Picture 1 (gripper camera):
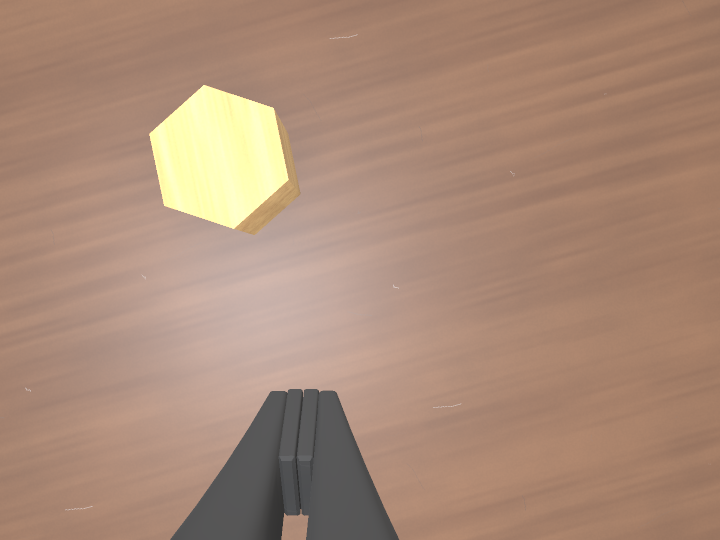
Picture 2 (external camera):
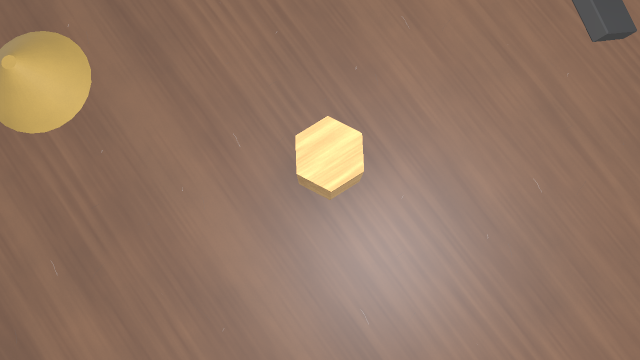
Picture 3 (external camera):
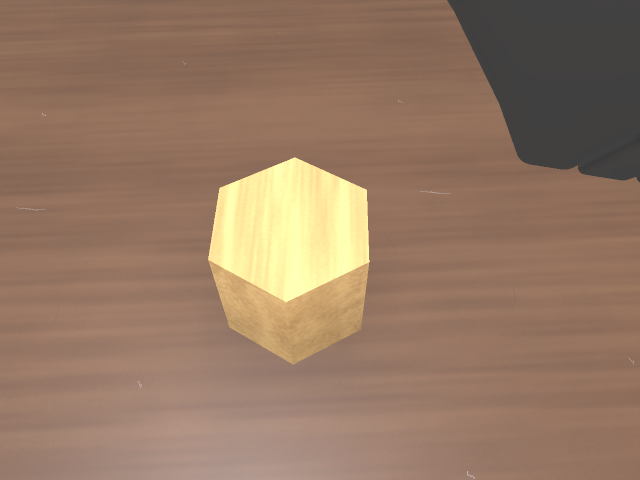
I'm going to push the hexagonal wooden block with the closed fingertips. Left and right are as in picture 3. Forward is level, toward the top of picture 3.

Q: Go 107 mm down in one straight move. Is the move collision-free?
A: Yes
